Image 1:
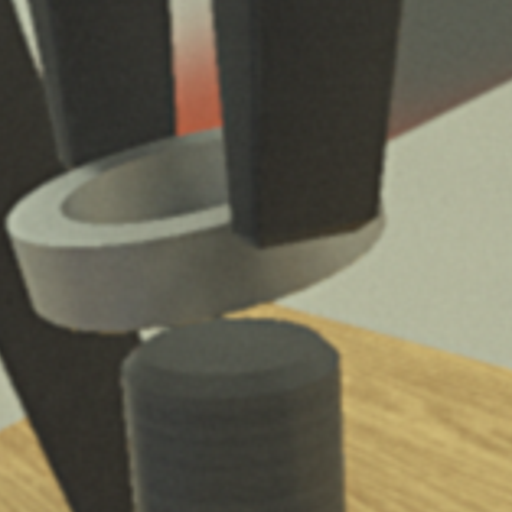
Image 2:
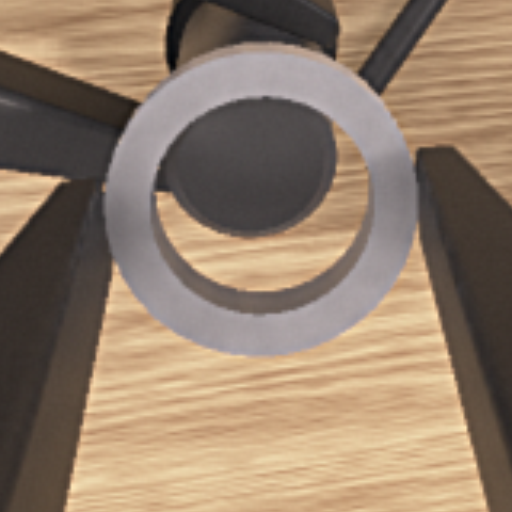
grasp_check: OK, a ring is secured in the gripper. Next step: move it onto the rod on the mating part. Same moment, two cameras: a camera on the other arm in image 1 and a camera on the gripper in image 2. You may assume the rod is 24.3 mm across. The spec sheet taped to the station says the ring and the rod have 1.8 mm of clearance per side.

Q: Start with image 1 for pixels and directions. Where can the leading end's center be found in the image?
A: (210, 255)
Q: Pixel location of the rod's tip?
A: (230, 343)
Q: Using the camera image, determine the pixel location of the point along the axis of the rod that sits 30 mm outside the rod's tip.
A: (211, 67)
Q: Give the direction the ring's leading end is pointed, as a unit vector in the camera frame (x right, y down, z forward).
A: [0.20, 0.88, 0.43]
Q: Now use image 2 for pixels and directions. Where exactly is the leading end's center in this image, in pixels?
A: (263, 188)
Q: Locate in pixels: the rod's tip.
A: (250, 165)
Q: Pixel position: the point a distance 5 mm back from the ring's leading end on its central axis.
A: (263, 198)
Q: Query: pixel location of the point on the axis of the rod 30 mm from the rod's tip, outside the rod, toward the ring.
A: (250, 270)
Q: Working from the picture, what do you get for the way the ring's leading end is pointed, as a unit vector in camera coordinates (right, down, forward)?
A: [-0.10, -0.13, 0.99]
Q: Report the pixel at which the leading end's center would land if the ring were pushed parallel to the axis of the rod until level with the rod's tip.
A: (262, 158)
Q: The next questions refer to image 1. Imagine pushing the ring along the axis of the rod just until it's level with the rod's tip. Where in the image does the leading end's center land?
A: (216, 341)
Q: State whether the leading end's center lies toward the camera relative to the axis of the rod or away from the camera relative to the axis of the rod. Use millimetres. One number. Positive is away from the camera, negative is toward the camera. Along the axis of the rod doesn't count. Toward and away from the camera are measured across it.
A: 1
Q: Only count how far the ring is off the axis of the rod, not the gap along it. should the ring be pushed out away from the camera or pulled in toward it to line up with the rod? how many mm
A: pulled in toward the camera, 1 mm
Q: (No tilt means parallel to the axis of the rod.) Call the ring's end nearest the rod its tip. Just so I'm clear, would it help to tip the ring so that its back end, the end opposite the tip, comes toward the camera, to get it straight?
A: No
